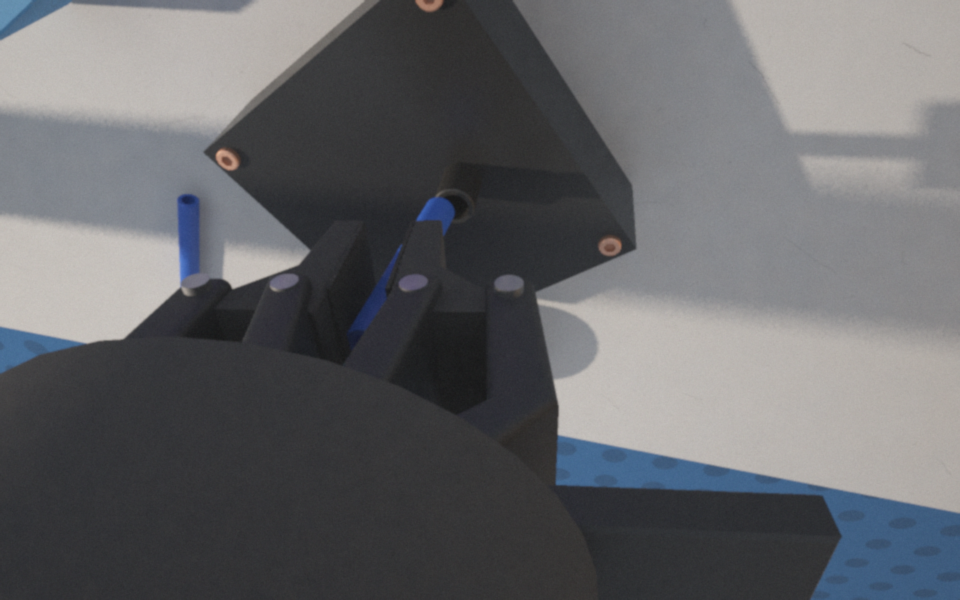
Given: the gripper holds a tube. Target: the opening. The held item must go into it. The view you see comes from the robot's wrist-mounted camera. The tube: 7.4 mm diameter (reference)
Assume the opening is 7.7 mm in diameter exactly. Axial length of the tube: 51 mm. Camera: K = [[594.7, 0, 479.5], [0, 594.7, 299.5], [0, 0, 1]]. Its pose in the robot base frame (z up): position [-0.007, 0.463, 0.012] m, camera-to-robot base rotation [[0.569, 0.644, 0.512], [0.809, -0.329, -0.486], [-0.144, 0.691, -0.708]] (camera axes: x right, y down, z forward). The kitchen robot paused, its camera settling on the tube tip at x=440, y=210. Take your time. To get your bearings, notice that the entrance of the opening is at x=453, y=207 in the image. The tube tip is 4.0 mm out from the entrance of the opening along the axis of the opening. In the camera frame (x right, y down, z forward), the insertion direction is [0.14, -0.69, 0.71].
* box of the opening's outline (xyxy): [439, 194, 468, 219]
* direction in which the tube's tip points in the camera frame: [0.22, -0.60, 0.77]
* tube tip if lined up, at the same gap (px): x=451, y=216
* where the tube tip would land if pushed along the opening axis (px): x=443, y=201

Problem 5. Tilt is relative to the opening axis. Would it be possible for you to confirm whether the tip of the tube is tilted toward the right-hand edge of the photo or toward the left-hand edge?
It is tilted toward the right-hand edge.

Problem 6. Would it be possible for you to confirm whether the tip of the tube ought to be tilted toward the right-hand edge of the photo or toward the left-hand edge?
It ought to be tilted toward the left-hand edge.

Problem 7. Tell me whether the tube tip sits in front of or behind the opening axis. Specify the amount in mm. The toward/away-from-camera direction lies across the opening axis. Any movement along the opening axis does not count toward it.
in front, 0.8 mm

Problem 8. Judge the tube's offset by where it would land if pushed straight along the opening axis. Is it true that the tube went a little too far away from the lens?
No

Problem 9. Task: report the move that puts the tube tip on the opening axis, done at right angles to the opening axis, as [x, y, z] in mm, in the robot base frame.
[2.9, 1.3, 0.0]

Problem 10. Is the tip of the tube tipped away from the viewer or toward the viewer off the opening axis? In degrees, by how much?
away, 5 degrees

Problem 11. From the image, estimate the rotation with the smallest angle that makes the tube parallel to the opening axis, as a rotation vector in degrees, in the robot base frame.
[0, 8, 0]

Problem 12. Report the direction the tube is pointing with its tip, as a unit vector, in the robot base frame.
[0.13, 0.01, -0.99]

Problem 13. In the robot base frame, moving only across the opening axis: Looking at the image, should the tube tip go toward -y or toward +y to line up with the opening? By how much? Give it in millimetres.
+y, 1.3 mm
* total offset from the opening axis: 3.2 mm
